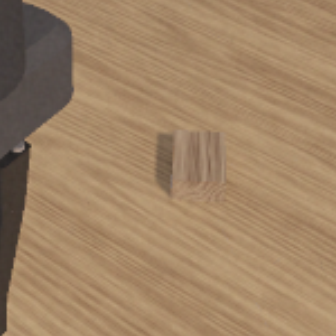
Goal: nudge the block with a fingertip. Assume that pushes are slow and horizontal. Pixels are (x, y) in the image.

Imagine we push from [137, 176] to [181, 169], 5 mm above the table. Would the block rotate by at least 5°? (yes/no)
no
